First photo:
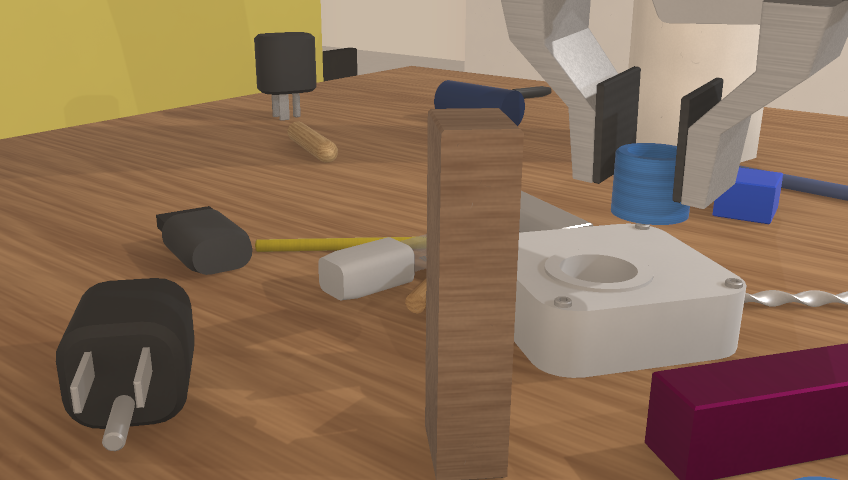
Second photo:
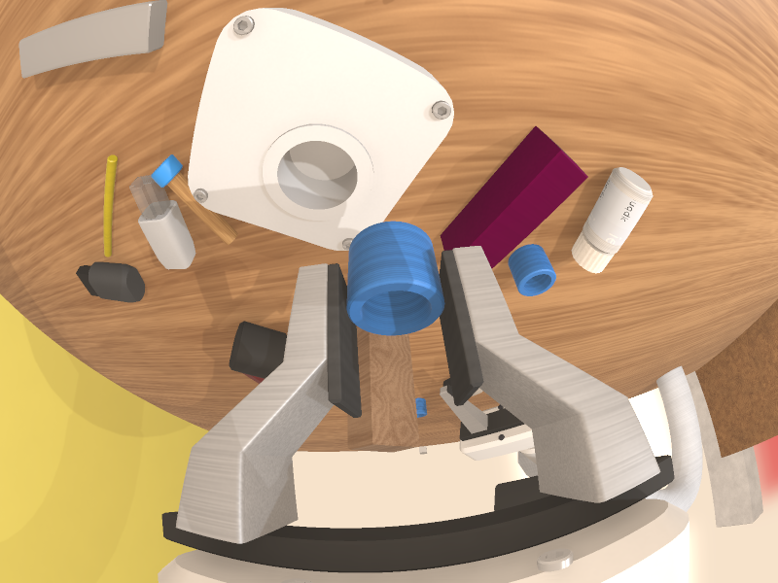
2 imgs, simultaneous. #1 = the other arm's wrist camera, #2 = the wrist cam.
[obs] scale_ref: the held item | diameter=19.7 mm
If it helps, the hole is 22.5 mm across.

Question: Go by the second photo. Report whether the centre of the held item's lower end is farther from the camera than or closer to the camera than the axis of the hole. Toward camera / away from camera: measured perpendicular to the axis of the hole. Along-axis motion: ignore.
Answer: Farther
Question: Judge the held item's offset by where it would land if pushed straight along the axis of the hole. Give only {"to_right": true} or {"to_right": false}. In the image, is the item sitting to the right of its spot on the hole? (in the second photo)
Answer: {"to_right": true}
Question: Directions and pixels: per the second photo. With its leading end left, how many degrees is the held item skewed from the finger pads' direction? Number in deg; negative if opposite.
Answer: -2
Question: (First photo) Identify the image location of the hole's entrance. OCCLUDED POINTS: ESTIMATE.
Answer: (598, 268)
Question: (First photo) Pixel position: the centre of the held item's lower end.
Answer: (649, 212)
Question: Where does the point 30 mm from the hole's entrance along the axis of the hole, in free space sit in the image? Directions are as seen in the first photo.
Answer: (606, 168)
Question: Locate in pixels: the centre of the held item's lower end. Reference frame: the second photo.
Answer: (391, 254)
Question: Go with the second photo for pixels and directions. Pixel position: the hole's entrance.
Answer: (316, 177)
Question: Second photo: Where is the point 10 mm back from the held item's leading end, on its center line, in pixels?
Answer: (394, 287)
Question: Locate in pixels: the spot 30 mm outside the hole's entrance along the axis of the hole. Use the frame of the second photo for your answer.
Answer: (299, 254)
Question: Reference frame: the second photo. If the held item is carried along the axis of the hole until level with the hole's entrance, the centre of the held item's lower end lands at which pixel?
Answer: (386, 197)
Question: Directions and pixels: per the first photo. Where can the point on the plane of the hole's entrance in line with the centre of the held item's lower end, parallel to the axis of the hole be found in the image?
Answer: (640, 294)
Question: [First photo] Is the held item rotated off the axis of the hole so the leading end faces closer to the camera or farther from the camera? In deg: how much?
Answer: 0°
